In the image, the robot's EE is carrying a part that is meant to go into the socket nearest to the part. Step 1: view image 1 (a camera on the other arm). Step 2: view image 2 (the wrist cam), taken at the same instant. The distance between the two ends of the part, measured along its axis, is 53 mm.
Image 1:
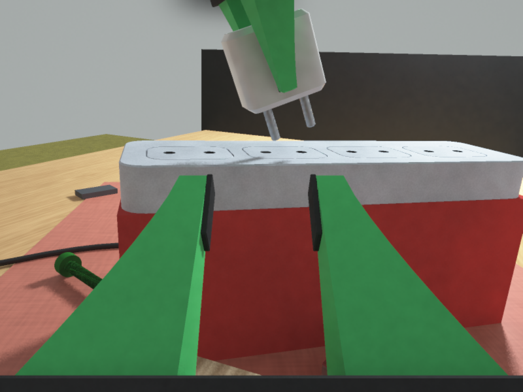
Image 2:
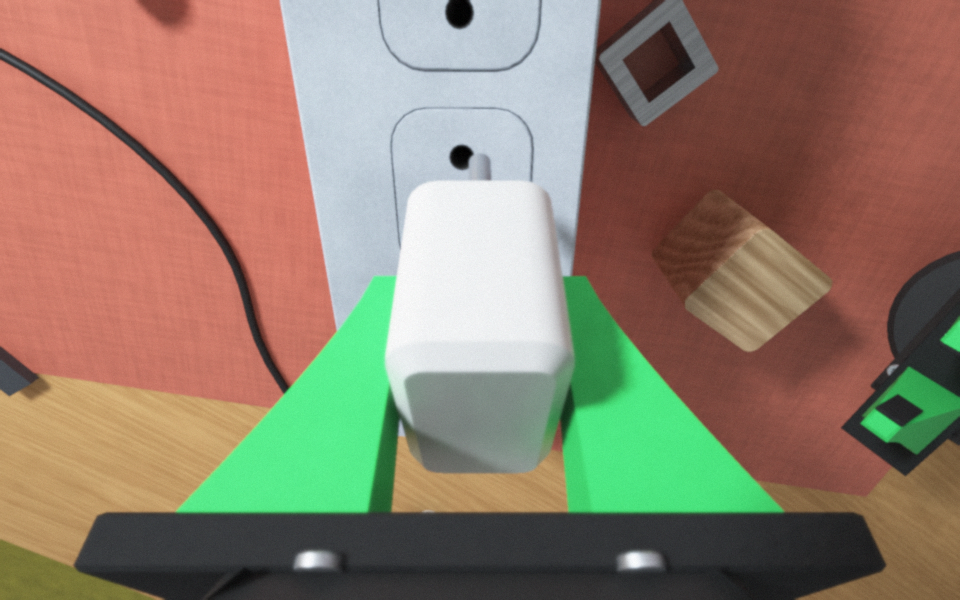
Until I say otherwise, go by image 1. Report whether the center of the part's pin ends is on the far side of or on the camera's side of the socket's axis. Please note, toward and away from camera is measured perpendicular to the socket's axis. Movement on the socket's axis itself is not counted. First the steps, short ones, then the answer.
Image 1: tip at (293, 132), socket at (283, 152)
Image 2: tip at (479, 199), socket at (462, 198)
Let g be the gap along the axis, d the offset away from image 1's camera, and s the offset to the right in image 1
s ≈ 4.5 mm
In image 1 it looks 9.7 mm out along the axis: 0.98 g + 0.18 d = 9.7
In image 2 it looks 3.7 mm across the axis (right is positive): -0.99 d + 0.11 s = 3.7
Solving: g = 10.5 mm, d = -3.2 mm
So: Camera's side

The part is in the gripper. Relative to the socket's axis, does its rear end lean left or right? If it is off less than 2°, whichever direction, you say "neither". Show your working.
Tip at (293, 132)
10 mm back along its center line: (288, 113)
If it were straight, that would be at (295, 112)
The difference has a component of 6.8 px left
At about 2.07 px/mm, that's 6.8 / 2.07 = 3.3 mm
Its rear end leans asin(3.3 / 10) = 19° that way, so its tip points right
So: Left

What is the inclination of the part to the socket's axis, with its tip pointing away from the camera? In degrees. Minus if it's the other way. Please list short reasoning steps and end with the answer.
If it were straight, the part would be seen about 82° from end-on
It's seen about 74° from end-on
Its rear end leans 82 - 74 = 8° towards the camera, so its tip points away from the camera
So: 8
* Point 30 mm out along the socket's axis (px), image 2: (452, 249)
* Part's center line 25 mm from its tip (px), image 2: (479, 287)
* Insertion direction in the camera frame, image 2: [0.03, -0.49, 0.87]
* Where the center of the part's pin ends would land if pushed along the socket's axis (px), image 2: (481, 185)
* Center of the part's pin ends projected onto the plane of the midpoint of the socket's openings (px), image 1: (292, 153)

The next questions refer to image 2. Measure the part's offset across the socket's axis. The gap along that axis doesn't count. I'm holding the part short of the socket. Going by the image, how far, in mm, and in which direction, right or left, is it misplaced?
3.9 mm, right

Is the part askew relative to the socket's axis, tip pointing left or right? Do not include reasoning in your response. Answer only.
Left

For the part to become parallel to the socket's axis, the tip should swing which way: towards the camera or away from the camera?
Away

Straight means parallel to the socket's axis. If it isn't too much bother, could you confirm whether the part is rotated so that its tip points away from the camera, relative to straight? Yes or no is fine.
No
